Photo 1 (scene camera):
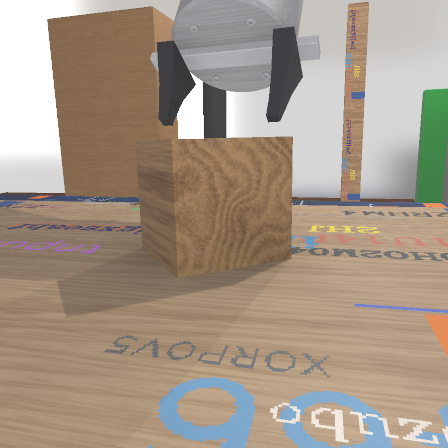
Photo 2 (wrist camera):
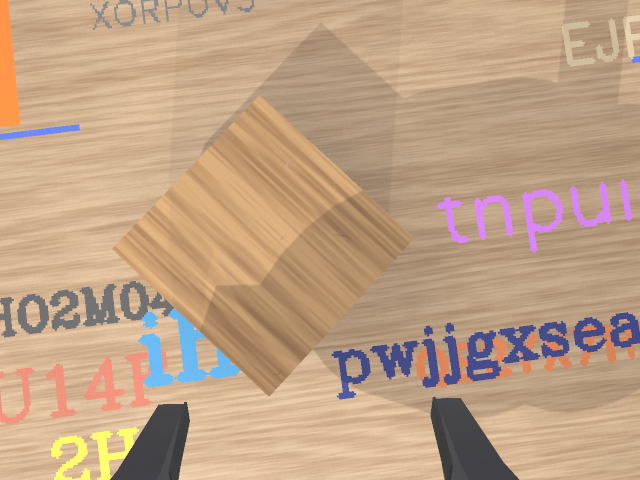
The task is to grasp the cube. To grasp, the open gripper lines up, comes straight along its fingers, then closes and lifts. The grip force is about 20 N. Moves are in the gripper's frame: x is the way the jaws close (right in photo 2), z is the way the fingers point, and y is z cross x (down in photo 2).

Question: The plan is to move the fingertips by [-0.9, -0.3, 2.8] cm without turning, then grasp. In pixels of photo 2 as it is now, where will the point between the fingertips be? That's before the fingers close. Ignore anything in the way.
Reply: [277, 324]

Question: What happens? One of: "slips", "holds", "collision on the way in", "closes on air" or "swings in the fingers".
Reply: slips
